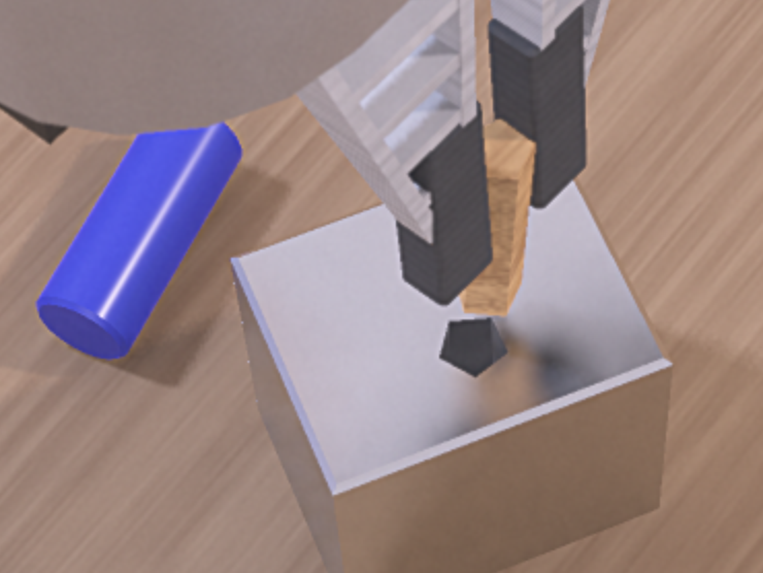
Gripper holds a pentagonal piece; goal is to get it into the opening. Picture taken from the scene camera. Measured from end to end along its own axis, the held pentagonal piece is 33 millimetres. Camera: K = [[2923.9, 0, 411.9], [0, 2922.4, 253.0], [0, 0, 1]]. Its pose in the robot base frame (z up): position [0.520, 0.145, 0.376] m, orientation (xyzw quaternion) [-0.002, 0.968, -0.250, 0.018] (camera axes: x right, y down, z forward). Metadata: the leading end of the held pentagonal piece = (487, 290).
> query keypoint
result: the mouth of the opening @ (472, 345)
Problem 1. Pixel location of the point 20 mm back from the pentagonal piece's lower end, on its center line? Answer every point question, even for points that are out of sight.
(493, 207)

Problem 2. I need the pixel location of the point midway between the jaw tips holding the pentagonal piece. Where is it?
(495, 220)

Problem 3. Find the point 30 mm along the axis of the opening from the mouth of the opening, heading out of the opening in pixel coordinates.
(468, 229)

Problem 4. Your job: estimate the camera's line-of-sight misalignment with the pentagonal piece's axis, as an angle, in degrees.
30°

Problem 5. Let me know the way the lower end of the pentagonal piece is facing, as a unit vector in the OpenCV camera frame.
[-0.02, 0.50, 0.86]

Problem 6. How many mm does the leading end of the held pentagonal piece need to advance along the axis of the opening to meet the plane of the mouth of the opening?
7.3 mm

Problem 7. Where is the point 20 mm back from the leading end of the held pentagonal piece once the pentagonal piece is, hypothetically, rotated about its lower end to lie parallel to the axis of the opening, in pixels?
(485, 211)

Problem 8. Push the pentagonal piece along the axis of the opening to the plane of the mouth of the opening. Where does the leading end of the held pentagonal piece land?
(487, 317)

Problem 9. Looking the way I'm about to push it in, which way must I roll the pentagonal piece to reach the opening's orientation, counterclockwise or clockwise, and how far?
Clockwise, 27°.

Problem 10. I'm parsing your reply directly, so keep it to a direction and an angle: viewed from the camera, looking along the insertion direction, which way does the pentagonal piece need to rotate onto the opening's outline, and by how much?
clockwise 27°

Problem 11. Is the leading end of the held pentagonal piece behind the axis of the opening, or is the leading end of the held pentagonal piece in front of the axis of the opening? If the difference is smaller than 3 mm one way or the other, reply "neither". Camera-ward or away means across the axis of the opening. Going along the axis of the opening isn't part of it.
Behind

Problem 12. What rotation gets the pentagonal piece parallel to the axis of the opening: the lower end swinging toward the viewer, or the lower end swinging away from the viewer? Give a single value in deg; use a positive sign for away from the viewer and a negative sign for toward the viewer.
1

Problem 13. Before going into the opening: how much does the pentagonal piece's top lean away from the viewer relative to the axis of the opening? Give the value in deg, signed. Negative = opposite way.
1

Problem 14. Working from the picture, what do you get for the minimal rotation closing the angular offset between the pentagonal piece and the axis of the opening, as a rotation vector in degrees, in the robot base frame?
[-1, 3, 0]

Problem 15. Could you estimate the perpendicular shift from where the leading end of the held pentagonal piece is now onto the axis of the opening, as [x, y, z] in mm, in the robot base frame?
[1.9, 4.0, 0.0]

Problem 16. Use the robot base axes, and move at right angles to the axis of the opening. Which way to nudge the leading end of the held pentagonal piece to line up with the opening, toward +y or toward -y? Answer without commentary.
+y

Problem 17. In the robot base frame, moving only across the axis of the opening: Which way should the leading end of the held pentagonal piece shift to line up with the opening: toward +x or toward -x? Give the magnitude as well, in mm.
+x, 1.9 mm

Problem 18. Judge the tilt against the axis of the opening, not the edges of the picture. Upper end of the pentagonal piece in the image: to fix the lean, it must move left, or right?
left
